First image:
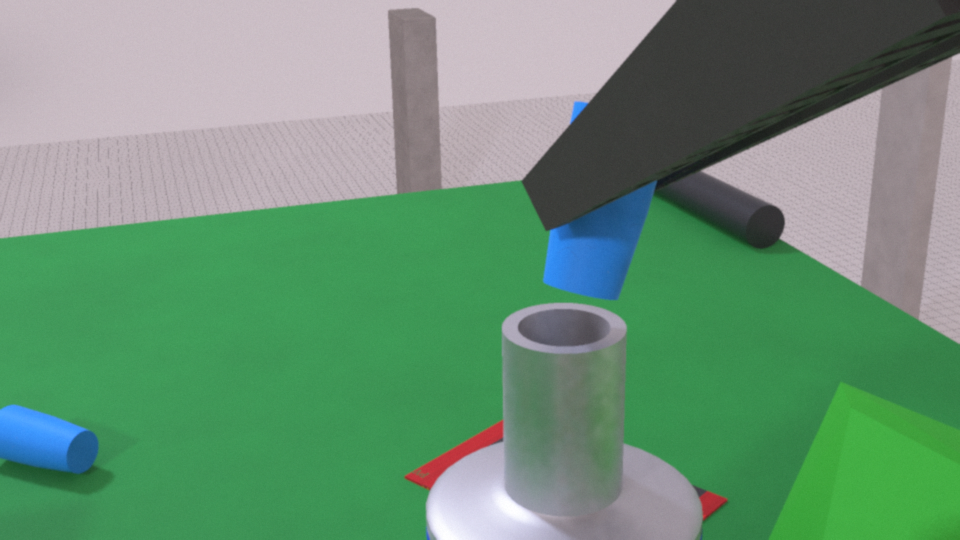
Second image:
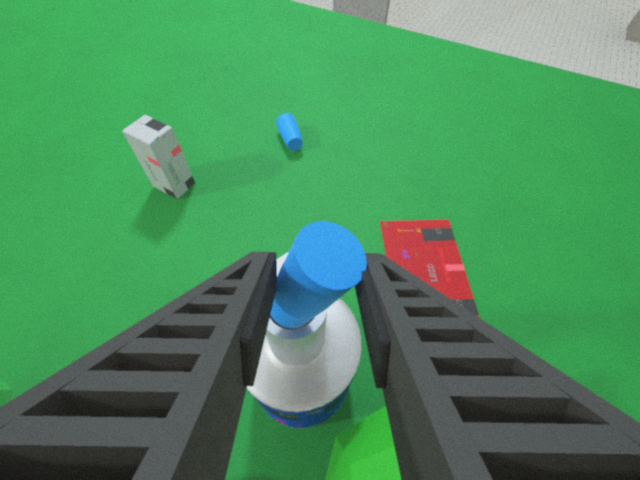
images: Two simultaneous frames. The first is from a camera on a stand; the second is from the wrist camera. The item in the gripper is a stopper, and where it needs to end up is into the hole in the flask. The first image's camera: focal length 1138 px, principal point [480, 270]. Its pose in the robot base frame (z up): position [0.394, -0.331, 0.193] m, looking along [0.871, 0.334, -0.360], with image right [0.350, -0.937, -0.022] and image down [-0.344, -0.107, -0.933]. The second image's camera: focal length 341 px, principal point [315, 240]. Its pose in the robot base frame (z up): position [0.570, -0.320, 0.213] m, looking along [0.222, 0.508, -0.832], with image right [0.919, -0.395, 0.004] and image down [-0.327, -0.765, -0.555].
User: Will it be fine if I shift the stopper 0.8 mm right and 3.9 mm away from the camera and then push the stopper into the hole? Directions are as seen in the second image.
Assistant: No. Tilt the stopper's back end 20 degrees left and 4 degrees away from the camera, pivoting on its leading end. Then make that move, and push it straight in.
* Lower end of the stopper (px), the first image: [580, 290]
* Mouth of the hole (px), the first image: [564, 327]
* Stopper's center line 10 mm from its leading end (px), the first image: [593, 236]
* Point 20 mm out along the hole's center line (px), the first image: [564, 226]
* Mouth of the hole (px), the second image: [292, 304]
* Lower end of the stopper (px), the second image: [290, 305]
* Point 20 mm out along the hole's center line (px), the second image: [289, 276]
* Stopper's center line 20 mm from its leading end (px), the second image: [312, 277]
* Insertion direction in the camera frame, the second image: [0.00, 0.55, 0.83]
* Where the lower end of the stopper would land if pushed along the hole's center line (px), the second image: [291, 316]
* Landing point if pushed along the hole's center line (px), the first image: [580, 333]
